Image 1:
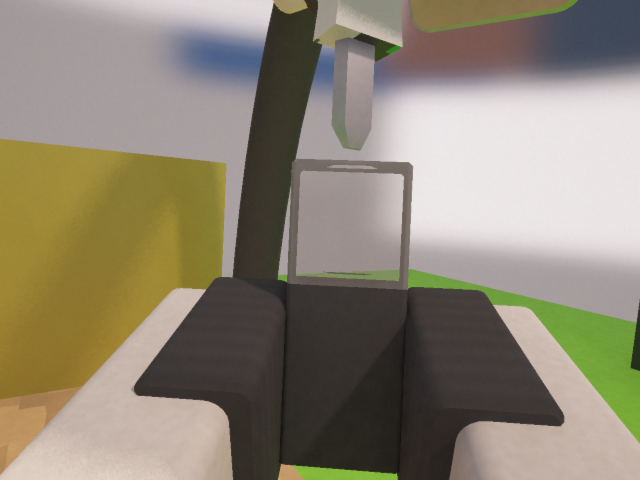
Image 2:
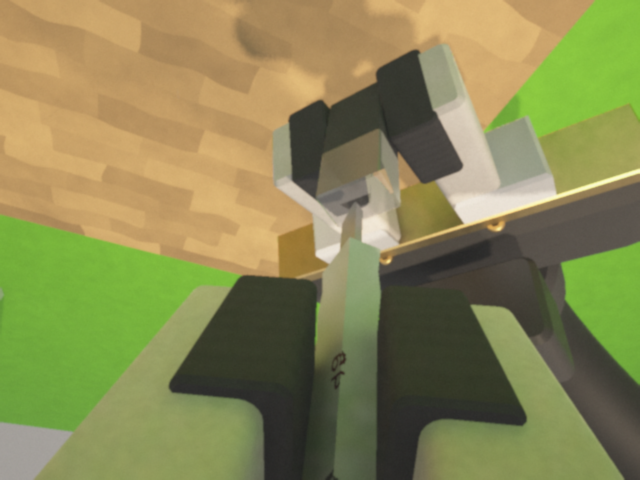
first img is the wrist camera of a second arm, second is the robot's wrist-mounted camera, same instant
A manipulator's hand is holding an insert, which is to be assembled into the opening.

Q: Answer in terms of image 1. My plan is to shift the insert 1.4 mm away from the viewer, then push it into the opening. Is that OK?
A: No. That move goes the wrong way. Roll the insert 34° clockwise, as seen from its rear end. Move the insert 1.4 mm toward the viewer. Then push it straight in.
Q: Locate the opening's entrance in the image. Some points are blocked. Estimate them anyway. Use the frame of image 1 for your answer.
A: [352, 166]
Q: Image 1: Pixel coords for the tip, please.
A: [353, 148]
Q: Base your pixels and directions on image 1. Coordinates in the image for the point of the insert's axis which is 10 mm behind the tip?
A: [357, 65]
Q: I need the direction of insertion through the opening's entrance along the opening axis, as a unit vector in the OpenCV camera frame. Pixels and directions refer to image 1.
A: [-0.04, 1.00, 0.01]
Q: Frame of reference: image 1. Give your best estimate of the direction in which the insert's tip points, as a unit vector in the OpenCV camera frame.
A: [-0.04, 1.00, 0.01]
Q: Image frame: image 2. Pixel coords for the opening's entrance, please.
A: [357, 202]
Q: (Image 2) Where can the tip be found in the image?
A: [354, 206]
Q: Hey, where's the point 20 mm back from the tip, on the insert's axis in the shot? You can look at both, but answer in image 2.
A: [347, 301]
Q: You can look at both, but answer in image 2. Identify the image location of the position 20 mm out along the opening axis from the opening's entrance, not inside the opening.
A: [352, 292]
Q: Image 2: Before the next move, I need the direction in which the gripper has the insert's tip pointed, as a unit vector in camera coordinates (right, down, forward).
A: [0.10, -0.73, 0.68]
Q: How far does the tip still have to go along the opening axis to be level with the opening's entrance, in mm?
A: 2.4 mm
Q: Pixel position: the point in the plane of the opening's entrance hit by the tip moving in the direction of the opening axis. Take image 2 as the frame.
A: [354, 197]
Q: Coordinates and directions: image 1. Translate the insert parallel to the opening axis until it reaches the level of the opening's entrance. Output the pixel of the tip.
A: [352, 168]
